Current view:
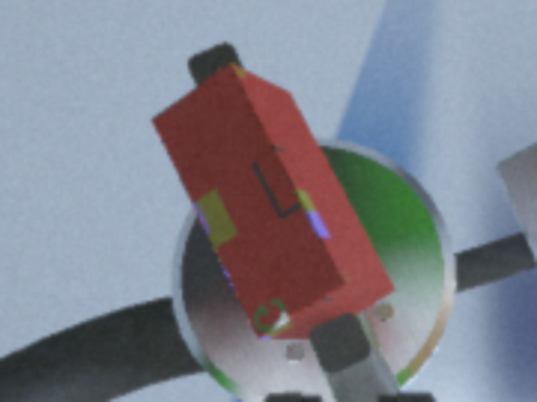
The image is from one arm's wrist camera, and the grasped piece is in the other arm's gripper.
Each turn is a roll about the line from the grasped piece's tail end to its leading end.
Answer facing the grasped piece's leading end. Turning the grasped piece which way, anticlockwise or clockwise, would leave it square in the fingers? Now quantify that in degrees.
Clockwise, 4.2°
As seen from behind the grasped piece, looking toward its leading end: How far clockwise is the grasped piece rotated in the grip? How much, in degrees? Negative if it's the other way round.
4.2
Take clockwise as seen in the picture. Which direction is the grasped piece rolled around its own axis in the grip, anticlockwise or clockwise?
Anticlockwise
